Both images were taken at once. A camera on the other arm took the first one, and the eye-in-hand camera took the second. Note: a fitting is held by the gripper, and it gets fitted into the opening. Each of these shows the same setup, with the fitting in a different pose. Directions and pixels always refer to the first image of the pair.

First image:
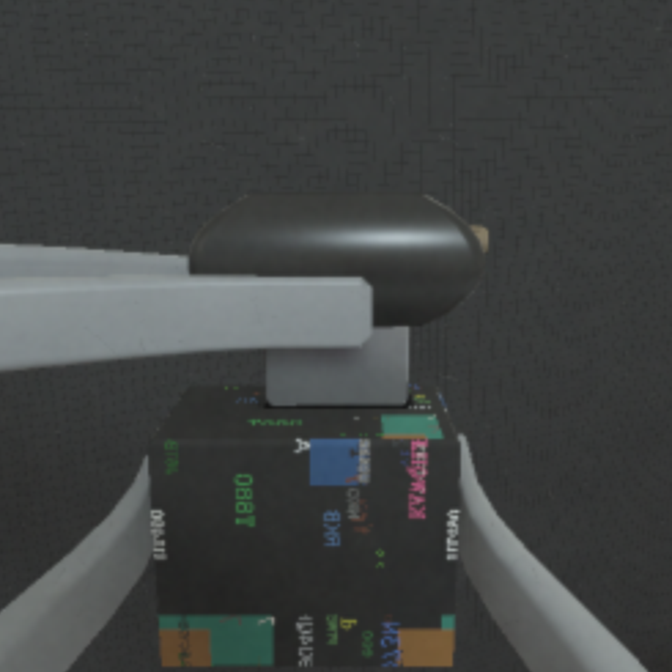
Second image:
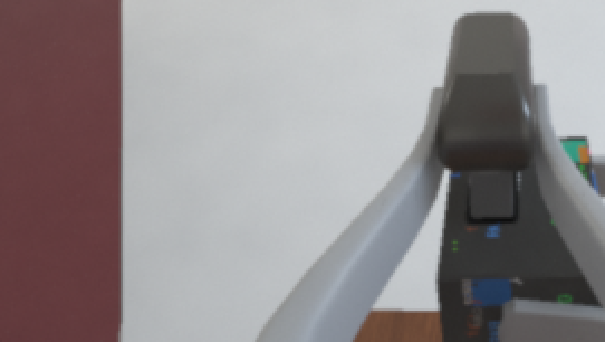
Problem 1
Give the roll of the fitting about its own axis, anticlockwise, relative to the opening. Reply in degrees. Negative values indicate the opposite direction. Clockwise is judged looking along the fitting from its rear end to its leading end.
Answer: 0
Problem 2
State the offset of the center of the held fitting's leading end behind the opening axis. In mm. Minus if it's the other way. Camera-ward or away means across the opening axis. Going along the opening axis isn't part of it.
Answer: 0
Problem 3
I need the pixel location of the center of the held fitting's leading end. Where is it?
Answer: (337,398)
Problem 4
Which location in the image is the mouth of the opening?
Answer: (335,399)
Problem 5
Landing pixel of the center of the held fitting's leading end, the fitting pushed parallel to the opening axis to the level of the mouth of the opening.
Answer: (337,399)
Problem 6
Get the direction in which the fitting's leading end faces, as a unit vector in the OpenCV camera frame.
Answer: [0.00, 0.96, 0.28]

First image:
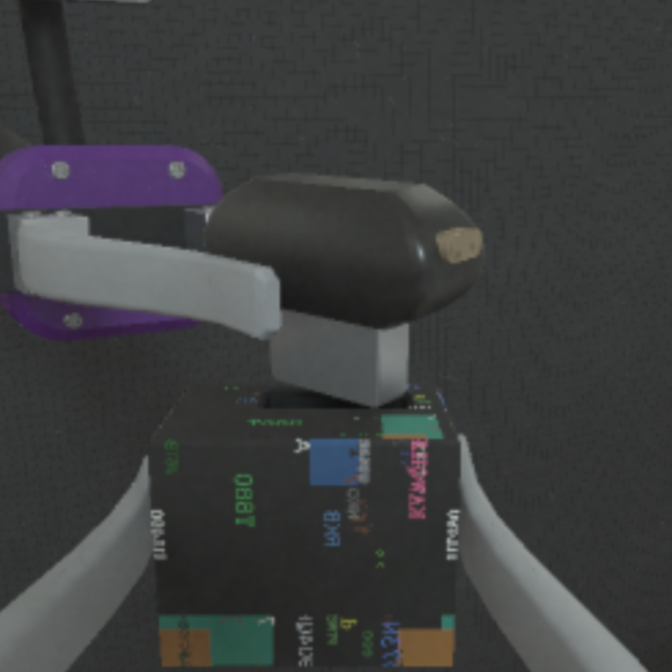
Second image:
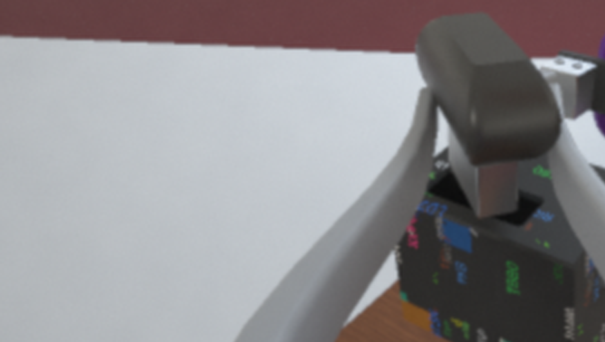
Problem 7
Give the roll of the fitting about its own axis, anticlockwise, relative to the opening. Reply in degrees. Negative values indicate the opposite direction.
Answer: -39
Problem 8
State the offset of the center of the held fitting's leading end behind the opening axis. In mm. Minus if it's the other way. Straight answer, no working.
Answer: 0
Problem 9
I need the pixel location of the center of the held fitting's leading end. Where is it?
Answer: (337,386)
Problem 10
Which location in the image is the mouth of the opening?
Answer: (335,399)
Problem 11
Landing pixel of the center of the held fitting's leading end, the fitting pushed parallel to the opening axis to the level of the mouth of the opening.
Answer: (337,399)
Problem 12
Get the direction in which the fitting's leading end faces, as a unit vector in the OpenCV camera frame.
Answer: [0.00, 0.93, 0.36]

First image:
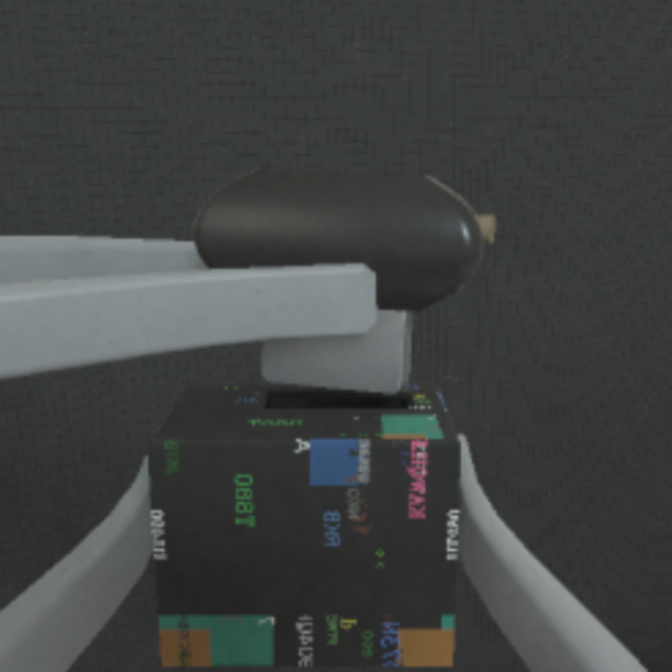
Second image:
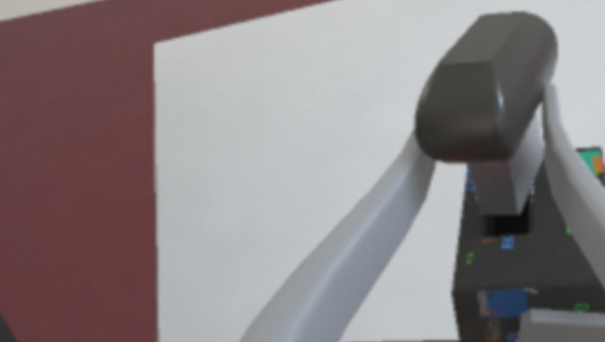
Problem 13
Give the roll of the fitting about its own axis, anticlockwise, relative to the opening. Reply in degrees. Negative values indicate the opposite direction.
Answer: -14
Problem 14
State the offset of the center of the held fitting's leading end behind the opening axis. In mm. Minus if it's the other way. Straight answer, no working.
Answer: -2
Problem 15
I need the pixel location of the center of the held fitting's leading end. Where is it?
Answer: (335,383)
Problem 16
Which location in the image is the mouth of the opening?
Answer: (335,399)
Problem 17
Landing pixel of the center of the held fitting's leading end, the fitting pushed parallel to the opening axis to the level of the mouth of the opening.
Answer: (335,402)
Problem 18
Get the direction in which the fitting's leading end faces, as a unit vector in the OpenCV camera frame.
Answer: [-0.05, 0.98, 0.20]

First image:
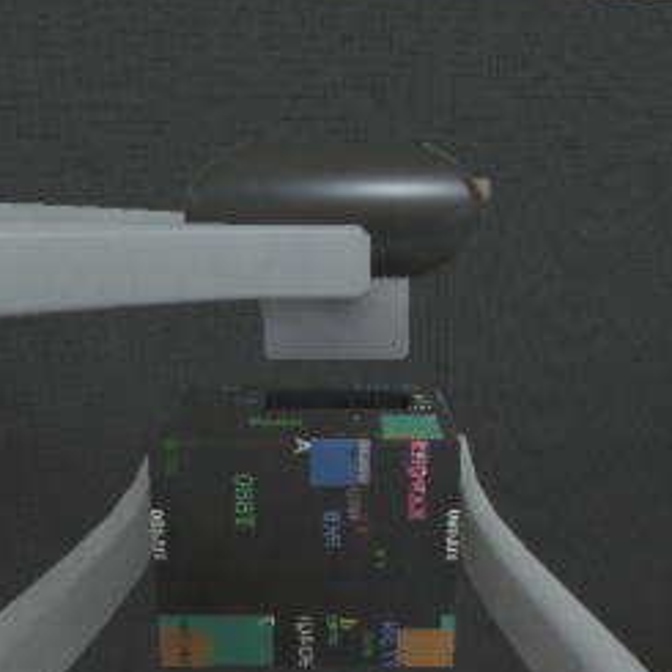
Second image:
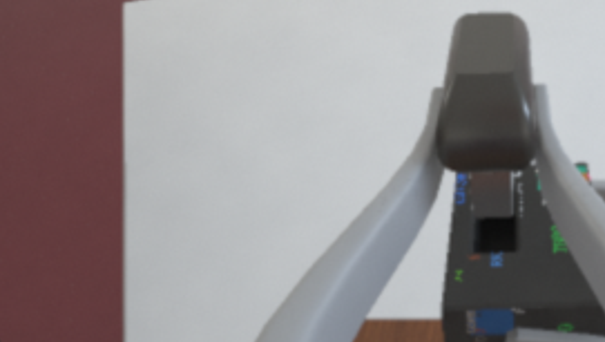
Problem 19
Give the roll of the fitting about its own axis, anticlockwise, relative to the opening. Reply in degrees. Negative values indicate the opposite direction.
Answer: 0
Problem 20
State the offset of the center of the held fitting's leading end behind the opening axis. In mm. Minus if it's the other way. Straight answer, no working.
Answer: 0
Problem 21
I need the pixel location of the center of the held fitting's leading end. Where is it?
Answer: (335,354)
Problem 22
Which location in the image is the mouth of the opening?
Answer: (335,399)
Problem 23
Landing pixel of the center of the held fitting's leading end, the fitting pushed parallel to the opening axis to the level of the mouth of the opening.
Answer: (335,399)
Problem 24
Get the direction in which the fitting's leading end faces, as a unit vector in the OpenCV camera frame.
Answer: [0.00, 0.96, 0.28]

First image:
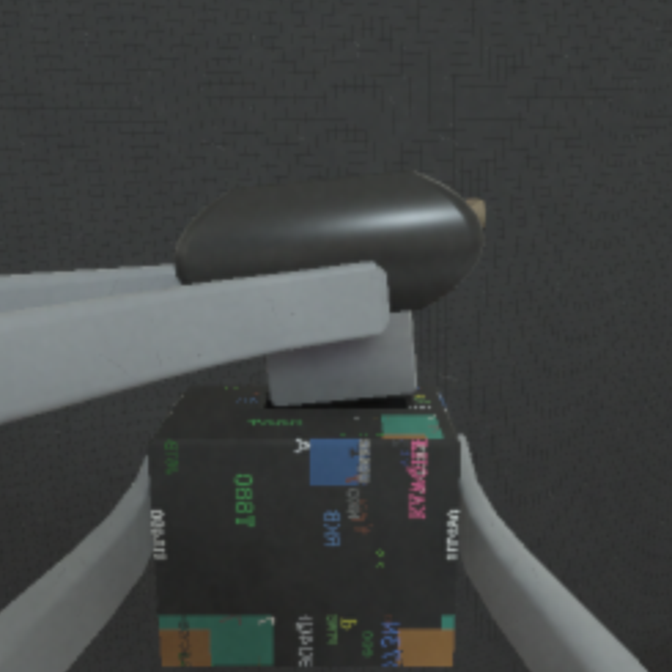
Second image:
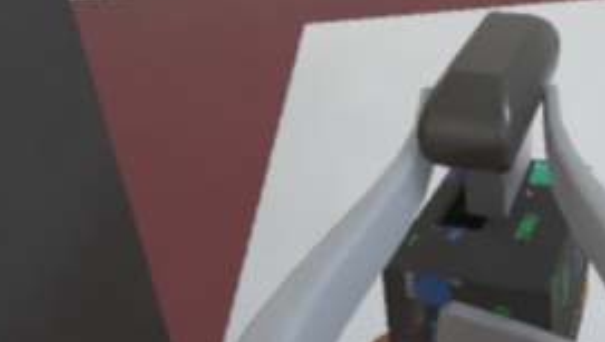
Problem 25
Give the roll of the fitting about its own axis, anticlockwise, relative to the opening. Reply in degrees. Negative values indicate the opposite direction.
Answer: 0
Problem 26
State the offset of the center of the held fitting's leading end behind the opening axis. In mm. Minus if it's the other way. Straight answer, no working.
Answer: -6
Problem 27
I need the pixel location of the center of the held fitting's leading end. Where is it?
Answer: (344,392)
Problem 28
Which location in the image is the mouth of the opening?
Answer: (335,399)
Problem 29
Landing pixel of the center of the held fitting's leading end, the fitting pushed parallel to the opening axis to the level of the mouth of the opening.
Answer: (344,408)
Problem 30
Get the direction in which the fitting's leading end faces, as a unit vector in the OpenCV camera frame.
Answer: [0.10, 0.95, 0.29]

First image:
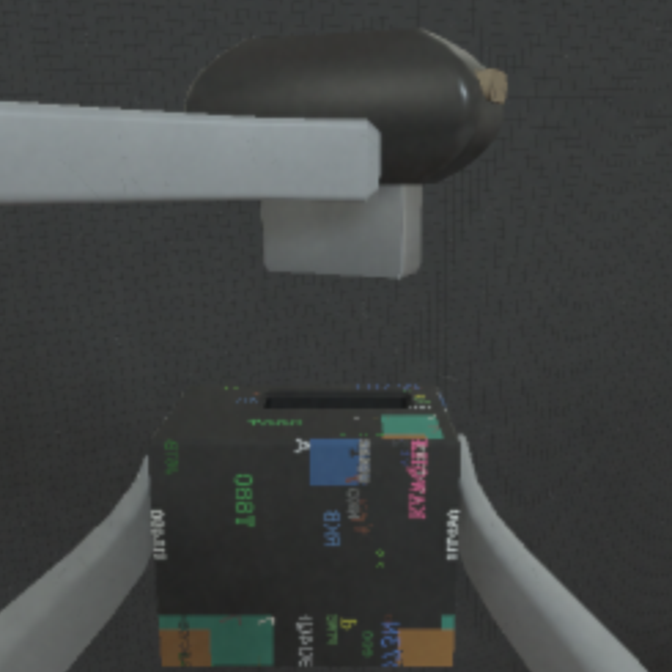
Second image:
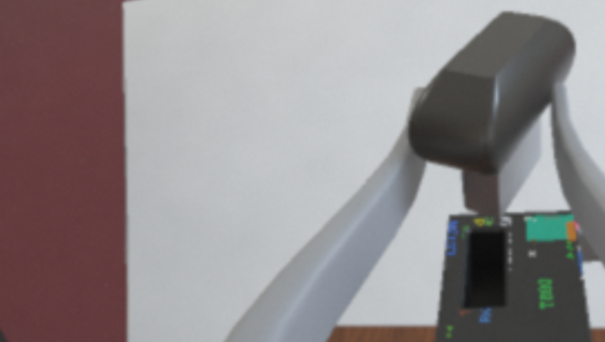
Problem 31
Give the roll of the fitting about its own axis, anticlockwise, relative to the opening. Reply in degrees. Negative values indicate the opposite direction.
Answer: -24
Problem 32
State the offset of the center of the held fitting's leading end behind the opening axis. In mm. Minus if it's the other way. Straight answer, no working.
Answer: -6
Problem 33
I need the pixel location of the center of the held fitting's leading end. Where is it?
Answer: (341,271)
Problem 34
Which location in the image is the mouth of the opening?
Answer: (335,399)
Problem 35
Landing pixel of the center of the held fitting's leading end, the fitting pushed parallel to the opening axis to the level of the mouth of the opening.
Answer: (341,408)
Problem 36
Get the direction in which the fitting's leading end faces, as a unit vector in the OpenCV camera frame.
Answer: [0.00, 0.96, 0.28]
